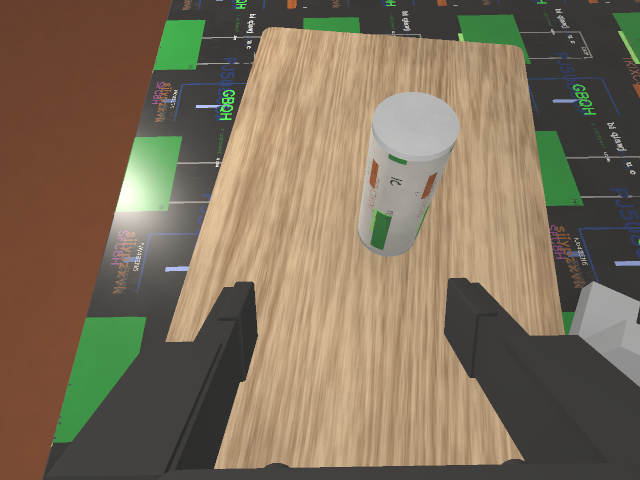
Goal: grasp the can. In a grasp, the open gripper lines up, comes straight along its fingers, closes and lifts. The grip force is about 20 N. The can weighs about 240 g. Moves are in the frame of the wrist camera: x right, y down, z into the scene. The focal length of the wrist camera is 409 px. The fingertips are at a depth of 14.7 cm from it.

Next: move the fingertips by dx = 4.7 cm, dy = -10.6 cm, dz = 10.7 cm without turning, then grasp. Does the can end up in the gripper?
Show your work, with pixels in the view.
Open fingertips: (358, 109) and (468, 107)
Their height above the table: 13.6 cm
Way in: clear.
The fingers overlap it by 0.7 cm from their tips.
Width at the pads: 5.2 cm
Once gripped, the pads press on it head-on.
Weight: about 240 g
Center of mass: (398, 186)
The pads can hold that.
Answer: Yes.

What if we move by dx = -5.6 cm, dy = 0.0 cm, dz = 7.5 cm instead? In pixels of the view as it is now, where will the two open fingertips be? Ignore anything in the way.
(173, 286) and (299, 284)

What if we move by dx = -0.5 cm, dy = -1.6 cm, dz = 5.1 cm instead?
(263, 259) and (403, 257)

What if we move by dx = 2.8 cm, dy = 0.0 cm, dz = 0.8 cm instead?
(334, 306) and (513, 303)

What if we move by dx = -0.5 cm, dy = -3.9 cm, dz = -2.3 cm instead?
(229, 195) and (453, 190)

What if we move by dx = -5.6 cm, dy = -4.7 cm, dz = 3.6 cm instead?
(142, 192) and (294, 189)

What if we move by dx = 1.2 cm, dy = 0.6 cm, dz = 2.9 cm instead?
(293, 313) and (451, 310)

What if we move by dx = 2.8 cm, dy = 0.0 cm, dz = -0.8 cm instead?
(334, 314) and (534, 310)
